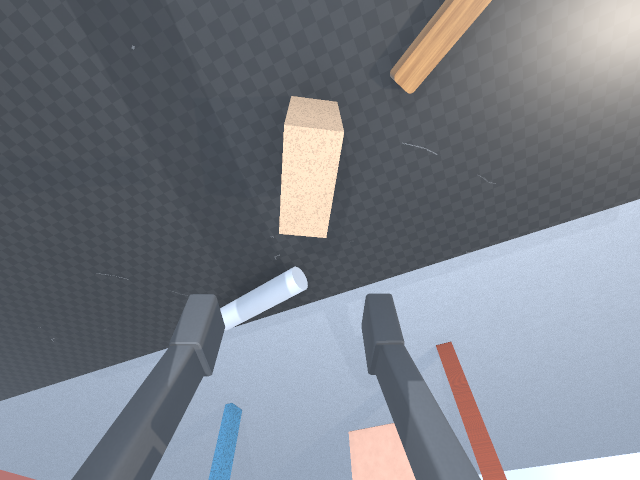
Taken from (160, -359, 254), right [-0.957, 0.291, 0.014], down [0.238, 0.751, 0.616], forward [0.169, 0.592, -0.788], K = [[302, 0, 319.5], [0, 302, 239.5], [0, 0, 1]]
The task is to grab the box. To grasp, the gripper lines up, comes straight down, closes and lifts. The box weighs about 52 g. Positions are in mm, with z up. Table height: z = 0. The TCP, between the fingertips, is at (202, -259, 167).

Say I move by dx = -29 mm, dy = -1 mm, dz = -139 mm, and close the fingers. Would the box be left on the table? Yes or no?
Yes

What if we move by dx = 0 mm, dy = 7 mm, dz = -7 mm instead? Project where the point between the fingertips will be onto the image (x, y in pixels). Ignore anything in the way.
(298, 309)

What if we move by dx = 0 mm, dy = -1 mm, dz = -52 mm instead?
(297, 238)

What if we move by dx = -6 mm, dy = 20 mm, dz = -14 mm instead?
(318, 310)

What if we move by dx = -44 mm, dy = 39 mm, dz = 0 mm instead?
(402, 341)
